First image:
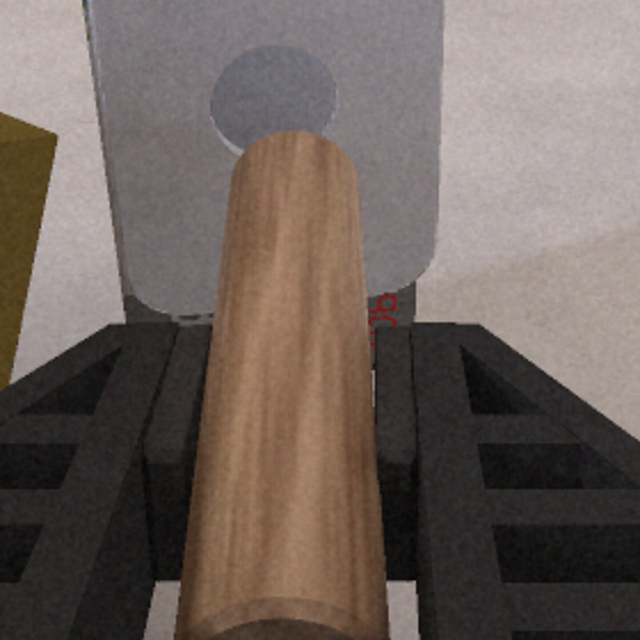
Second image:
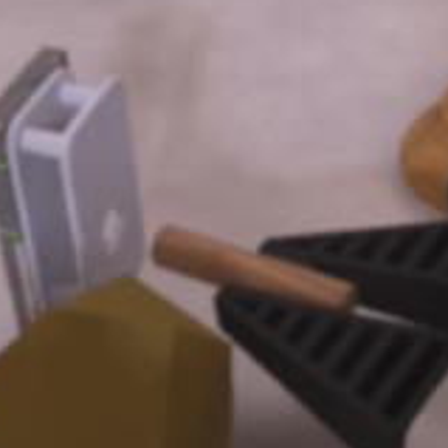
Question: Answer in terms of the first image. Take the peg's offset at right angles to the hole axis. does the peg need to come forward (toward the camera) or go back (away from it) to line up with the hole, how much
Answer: forward, 1.6 mm

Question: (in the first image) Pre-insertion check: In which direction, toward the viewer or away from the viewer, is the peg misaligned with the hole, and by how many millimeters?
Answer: Away from the viewer, 1.6 mm

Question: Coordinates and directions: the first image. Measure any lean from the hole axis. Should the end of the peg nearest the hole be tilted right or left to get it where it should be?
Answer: left
